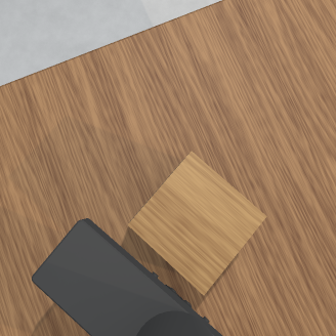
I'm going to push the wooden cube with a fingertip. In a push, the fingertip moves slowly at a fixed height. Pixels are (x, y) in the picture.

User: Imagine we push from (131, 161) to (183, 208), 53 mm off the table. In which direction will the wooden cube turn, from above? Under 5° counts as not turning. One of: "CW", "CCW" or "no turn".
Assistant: no turn
